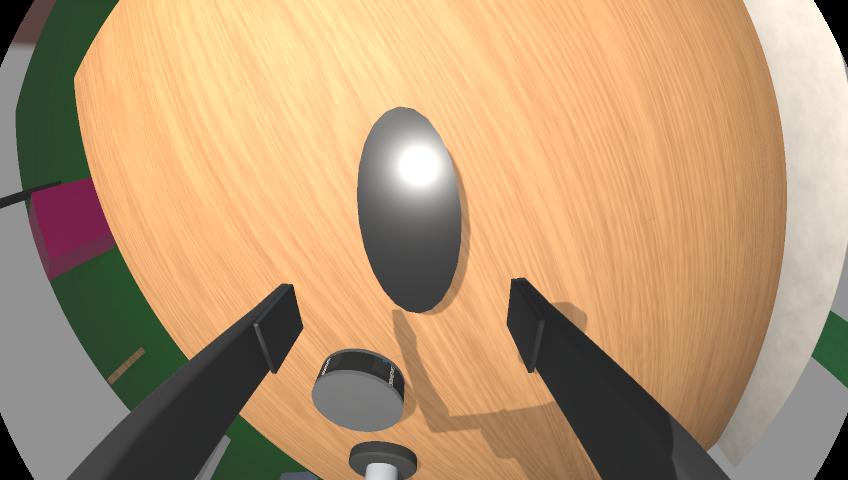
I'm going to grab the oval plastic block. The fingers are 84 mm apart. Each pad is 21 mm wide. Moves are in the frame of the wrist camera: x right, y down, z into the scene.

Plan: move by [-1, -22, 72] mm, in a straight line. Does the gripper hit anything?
No.

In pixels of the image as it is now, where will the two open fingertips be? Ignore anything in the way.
[343, 248] and [475, 243]

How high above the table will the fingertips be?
35 mm
